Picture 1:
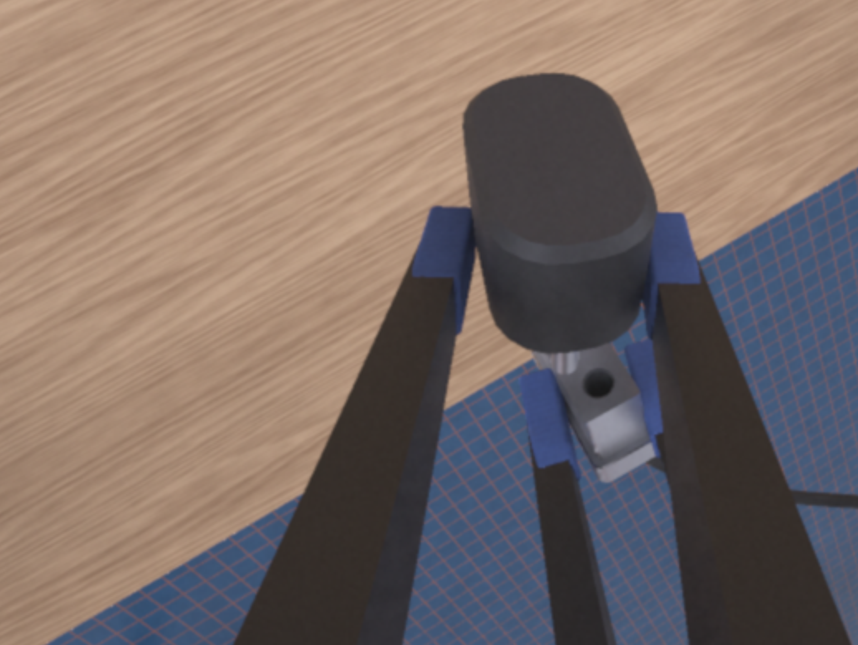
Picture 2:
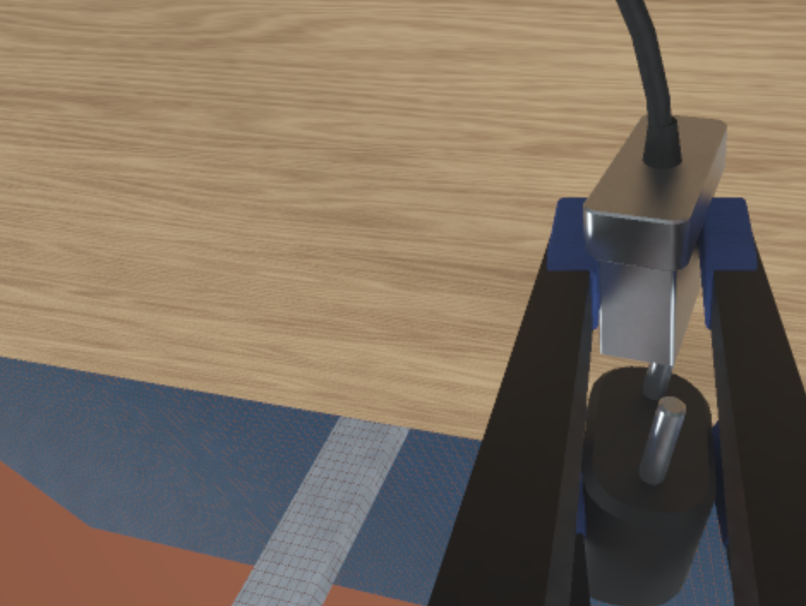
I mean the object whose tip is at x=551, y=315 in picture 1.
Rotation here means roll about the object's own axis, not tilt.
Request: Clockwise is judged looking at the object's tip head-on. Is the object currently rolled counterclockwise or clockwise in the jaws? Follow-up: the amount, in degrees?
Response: clockwise, 14 degrees
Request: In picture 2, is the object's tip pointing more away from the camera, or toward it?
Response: toward
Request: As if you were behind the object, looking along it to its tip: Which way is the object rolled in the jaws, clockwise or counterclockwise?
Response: counterclockwise
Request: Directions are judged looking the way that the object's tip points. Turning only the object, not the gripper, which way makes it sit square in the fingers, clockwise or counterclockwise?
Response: clockwise
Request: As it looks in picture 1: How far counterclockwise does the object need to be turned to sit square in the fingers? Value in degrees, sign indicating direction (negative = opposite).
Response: -14
